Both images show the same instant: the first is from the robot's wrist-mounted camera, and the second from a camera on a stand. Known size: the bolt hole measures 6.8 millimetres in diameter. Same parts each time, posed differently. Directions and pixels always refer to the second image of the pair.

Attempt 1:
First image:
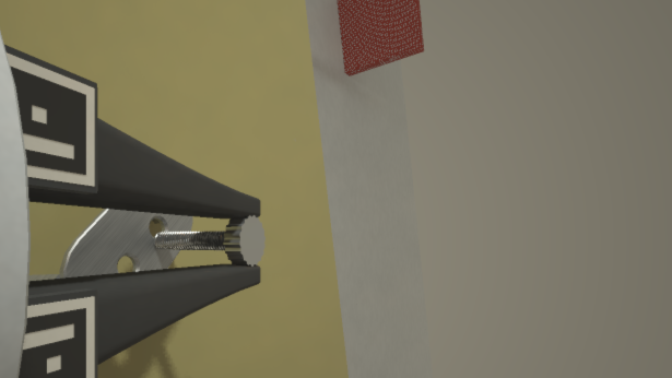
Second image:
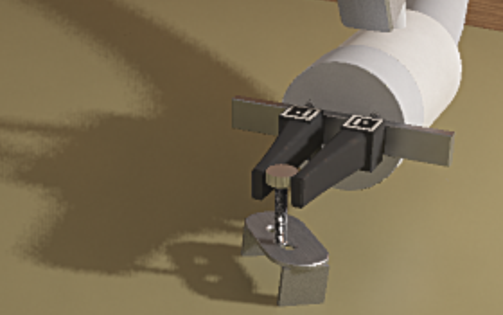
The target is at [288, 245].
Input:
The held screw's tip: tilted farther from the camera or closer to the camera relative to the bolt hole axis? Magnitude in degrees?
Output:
Farther, 2°
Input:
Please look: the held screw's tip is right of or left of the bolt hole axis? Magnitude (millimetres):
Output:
Left, 4.0 mm
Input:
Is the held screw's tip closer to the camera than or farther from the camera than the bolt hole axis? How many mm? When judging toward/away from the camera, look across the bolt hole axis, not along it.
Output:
Farther, 1.4 mm
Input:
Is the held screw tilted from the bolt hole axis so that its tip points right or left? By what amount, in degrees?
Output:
Right, 5°
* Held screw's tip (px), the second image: [280, 242]
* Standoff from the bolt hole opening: 0.4 mm

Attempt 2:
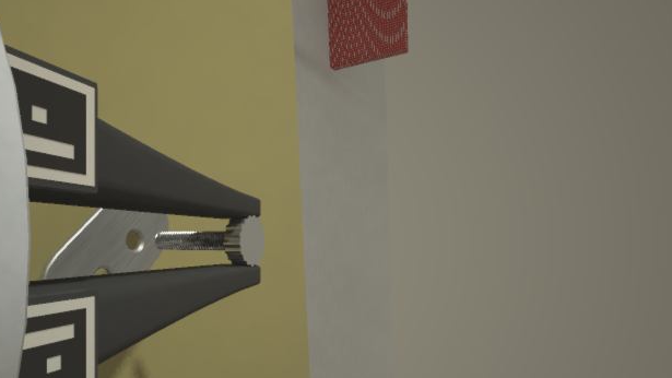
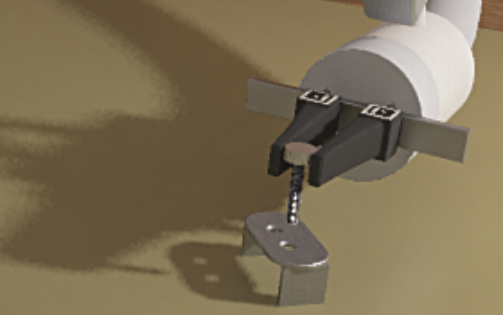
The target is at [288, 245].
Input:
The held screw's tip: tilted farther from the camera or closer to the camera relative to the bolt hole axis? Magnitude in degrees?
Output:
0°
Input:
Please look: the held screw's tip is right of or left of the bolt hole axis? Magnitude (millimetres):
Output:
0.0 mm
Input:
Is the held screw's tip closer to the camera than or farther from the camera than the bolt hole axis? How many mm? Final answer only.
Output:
0.0 mm
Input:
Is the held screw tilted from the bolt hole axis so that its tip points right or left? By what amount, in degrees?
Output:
0°
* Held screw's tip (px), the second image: [291, 221]
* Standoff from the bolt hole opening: 11.9 mm

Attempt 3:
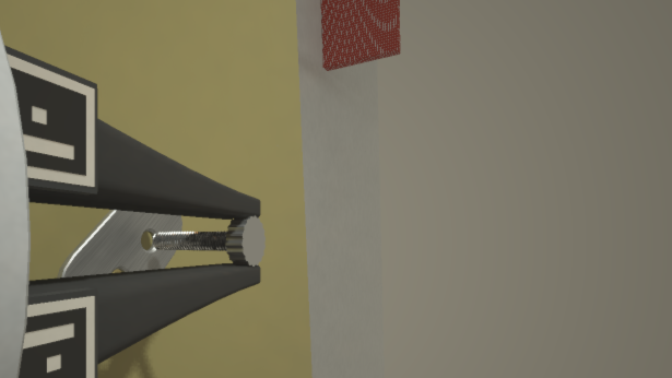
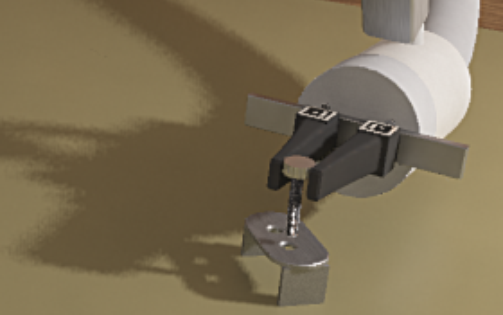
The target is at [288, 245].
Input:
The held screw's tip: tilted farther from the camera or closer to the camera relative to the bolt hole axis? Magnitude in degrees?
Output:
Farther, 1°
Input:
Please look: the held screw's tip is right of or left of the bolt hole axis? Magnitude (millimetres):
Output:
Right, 0.5 mm
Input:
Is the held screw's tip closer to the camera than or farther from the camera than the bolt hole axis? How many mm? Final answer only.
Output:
Farther, 1.5 mm
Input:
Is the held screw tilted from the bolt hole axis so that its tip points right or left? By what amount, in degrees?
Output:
Right, 1°
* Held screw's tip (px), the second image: [290, 234]
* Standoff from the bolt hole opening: 5.1 mm

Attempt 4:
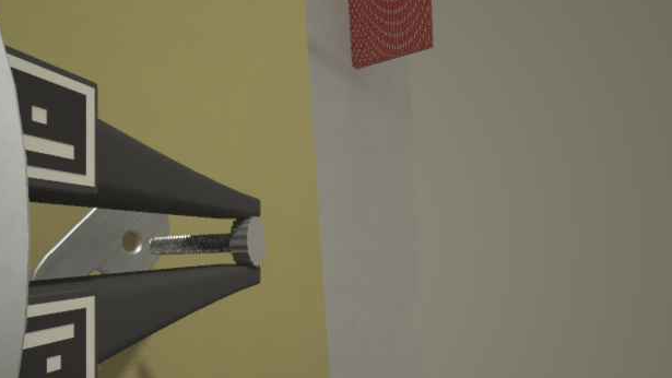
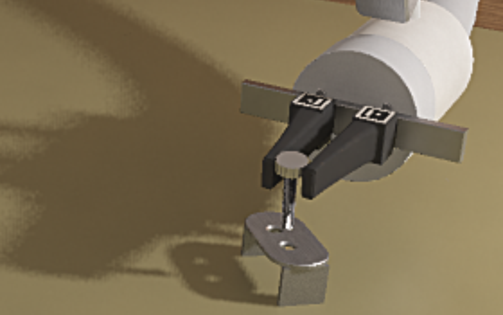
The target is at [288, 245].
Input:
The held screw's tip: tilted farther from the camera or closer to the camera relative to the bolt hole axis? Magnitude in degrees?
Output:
Farther, 11°
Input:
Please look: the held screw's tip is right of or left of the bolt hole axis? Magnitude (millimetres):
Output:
Left, 1.8 mm
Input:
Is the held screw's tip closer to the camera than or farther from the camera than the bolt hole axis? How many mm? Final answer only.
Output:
Closer, 0.4 mm
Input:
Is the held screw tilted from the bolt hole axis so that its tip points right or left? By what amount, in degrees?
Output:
Right, 2°
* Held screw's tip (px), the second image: [287, 226]
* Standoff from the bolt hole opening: 9.6 mm

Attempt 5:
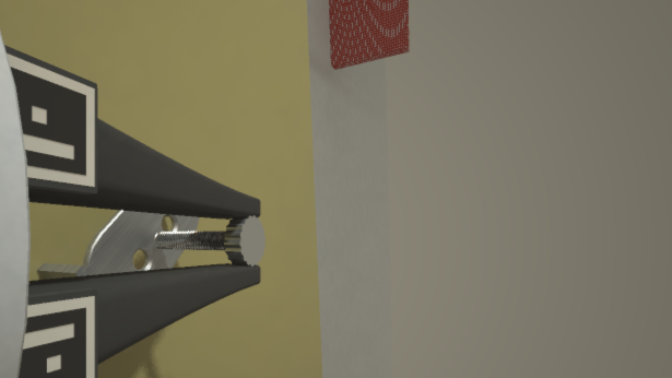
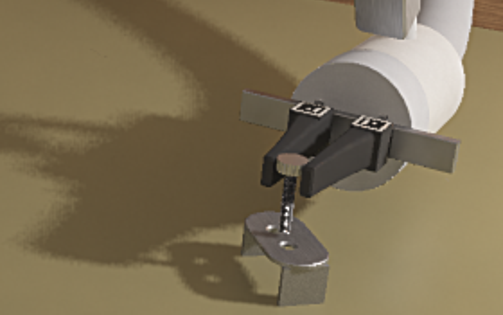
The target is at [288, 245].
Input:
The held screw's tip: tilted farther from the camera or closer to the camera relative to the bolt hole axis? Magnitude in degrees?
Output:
0°
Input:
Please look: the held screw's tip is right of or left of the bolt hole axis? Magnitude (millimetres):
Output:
Left, 2.8 mm
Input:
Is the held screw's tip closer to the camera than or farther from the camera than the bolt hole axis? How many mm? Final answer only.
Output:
Farther, 9.2 mm
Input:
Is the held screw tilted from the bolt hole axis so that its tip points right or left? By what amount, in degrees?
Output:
0°
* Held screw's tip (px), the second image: [284, 231]
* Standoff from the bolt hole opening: 2.7 mm

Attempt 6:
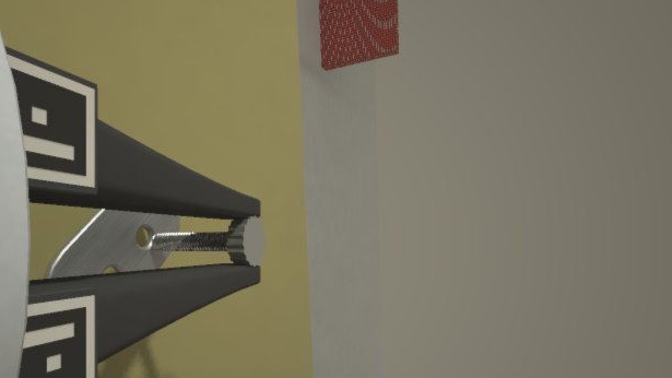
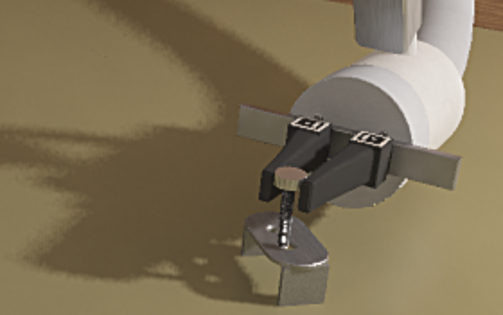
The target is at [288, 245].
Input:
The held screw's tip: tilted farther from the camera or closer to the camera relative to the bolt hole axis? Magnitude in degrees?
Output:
Farther, 2°
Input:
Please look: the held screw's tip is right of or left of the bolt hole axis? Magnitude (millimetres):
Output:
Left, 2.8 mm
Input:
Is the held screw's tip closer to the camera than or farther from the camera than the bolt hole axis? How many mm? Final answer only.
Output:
Closer, 3.1 mm
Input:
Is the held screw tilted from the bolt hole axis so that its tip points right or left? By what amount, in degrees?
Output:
0°
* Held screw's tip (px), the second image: [282, 245]
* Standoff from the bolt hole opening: 1.3 mm
